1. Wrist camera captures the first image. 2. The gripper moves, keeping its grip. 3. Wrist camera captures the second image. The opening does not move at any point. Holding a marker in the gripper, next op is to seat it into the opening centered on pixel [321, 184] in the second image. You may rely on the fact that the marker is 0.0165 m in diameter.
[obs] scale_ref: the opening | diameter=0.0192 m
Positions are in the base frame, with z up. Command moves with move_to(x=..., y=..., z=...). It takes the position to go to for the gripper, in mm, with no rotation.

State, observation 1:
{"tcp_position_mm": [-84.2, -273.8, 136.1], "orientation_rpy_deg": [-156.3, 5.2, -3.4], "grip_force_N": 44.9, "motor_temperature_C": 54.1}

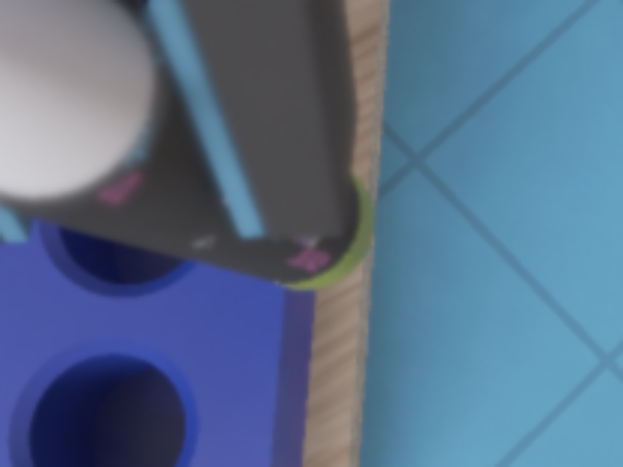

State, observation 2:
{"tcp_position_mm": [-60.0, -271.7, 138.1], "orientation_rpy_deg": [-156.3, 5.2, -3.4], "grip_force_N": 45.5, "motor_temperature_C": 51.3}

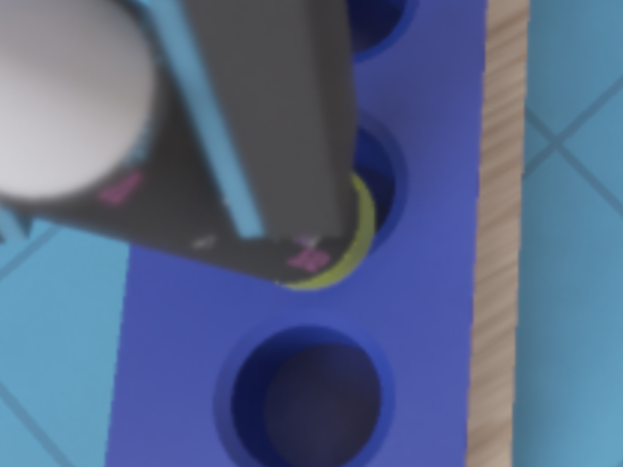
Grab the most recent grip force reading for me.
45.5 N
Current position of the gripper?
[-60.0, -271.7, 138.1]
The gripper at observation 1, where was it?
[-84.2, -273.8, 136.1]
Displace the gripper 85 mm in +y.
move_to(x=-60.0, y=-186.7, z=138.1)
